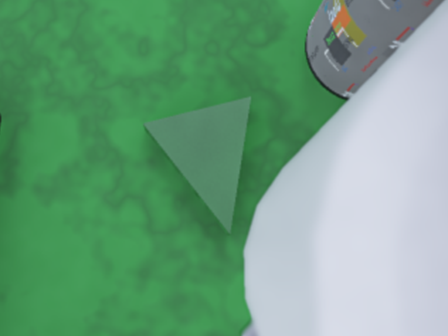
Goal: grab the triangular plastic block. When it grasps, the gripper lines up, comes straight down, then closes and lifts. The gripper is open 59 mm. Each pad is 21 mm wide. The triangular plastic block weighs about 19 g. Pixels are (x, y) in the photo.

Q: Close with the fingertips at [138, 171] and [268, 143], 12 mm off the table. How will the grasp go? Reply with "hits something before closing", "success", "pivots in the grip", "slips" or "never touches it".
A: success
